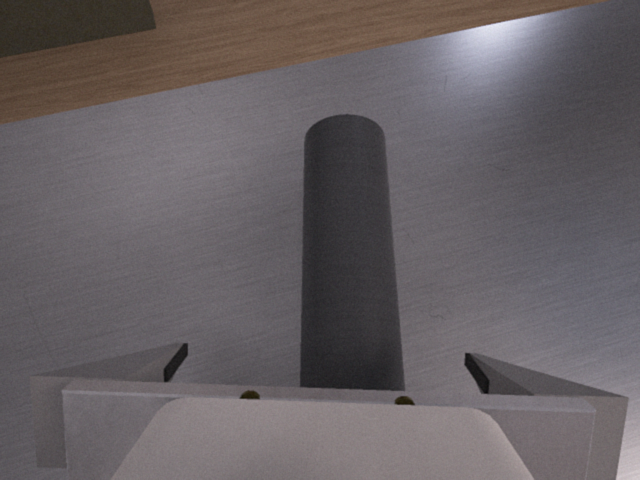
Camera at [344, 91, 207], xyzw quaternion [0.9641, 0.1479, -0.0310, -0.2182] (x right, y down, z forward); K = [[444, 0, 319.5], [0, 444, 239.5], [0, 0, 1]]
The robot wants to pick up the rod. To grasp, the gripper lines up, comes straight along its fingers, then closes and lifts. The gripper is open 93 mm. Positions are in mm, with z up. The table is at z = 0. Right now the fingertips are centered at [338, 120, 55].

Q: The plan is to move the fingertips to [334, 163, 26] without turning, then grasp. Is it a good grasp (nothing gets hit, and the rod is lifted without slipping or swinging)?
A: Yes
